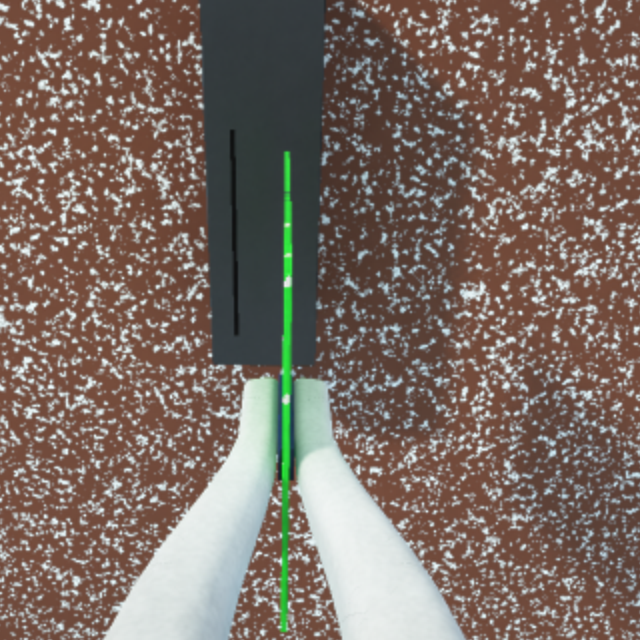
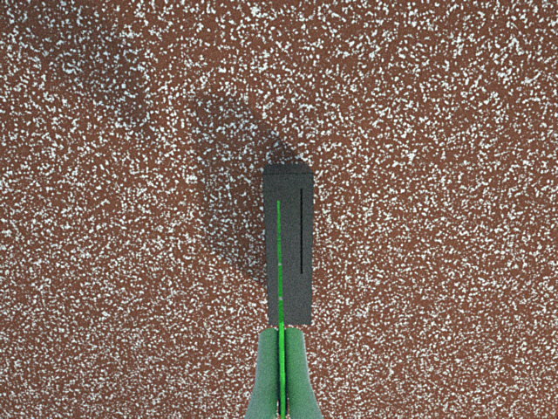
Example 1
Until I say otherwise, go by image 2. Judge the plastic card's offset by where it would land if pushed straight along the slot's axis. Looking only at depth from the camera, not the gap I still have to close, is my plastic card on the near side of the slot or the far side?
It's on the near side.
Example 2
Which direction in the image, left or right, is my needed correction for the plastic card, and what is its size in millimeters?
Right, 13 mm
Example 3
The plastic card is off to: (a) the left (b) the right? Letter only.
a
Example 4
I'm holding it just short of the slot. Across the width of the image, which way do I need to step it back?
To the right.
